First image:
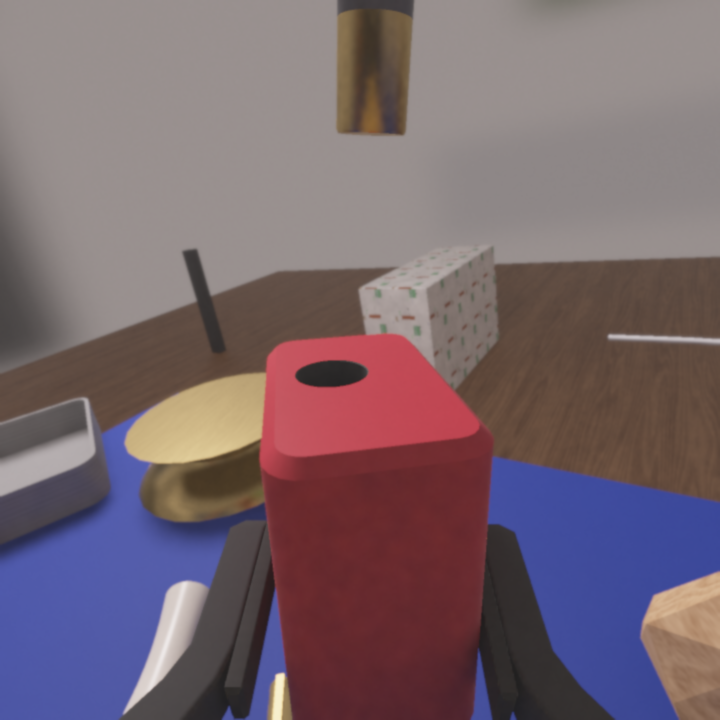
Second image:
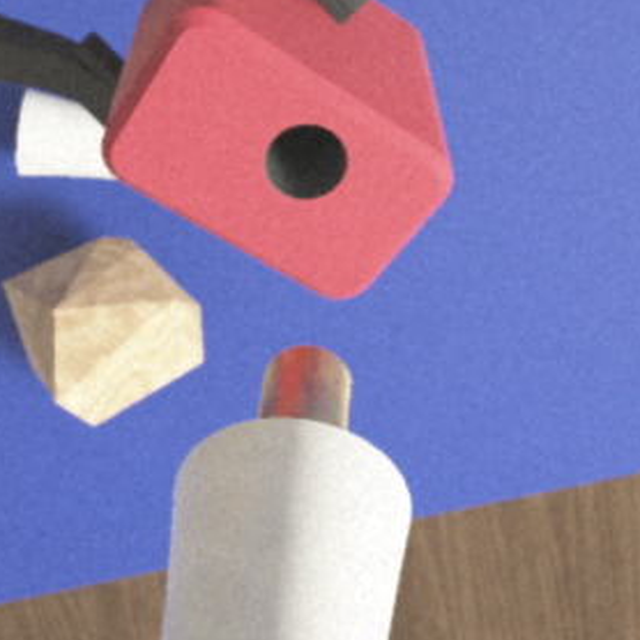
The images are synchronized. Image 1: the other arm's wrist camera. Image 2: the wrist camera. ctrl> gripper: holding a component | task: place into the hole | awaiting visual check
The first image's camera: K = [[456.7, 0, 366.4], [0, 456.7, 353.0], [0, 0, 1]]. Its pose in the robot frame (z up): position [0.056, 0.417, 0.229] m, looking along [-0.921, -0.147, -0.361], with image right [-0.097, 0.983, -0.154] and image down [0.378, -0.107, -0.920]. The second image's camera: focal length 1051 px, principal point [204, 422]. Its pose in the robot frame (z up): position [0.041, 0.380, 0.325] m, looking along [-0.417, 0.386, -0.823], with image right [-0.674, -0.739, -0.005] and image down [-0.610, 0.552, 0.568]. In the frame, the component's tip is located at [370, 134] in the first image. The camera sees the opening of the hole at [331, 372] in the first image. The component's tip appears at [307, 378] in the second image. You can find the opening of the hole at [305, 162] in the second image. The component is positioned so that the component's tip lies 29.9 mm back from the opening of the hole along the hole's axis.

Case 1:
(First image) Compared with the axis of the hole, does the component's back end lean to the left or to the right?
right
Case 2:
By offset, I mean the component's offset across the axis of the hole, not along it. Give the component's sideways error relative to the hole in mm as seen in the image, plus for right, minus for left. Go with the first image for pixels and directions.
+6.4 mm
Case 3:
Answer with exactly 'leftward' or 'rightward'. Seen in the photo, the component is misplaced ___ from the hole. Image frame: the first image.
rightward
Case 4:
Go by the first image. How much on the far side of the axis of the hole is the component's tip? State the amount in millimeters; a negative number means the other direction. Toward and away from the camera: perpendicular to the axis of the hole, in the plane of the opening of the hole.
5.9
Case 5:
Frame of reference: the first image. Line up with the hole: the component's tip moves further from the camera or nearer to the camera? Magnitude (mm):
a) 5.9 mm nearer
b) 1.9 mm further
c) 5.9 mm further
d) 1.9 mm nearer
a
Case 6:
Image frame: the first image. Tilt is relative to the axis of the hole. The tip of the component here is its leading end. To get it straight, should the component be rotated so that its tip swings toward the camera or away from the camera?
Toward the camera
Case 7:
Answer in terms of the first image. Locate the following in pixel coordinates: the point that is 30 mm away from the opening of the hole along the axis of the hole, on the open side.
[317, 128]
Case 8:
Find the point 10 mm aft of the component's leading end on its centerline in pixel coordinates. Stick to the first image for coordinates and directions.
[374, 40]
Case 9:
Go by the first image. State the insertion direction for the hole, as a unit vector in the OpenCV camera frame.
[0.03, 0.94, 0.34]
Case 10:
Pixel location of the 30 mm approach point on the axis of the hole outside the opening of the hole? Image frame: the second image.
[307, 309]
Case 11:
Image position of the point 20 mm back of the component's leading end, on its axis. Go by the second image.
[288, 519]
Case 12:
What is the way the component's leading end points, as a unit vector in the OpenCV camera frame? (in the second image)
[0.16, -0.65, 0.74]
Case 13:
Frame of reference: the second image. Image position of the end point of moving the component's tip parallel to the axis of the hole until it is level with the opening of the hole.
[305, 227]
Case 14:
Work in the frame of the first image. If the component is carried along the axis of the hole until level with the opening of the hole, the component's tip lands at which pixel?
[376, 355]
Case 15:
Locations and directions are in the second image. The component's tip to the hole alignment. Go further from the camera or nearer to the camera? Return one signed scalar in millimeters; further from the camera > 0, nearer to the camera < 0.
-8.7
